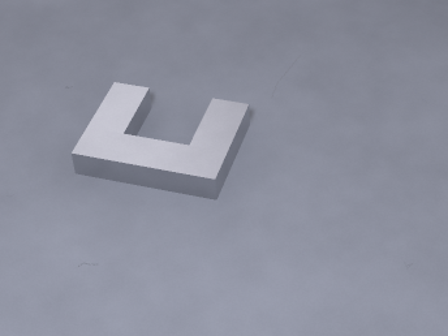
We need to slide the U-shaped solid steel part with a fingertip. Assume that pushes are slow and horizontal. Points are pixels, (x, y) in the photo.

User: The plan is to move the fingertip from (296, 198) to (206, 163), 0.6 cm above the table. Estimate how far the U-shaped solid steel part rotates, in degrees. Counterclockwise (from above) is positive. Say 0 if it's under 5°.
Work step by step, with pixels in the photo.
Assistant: In the photo, it goes mostly left.
The center of mass is at (160, 144).
The push's line passes through the center of mass.
Pushing left, through the center of mass, slides it with almost no turn.
Answer: 0
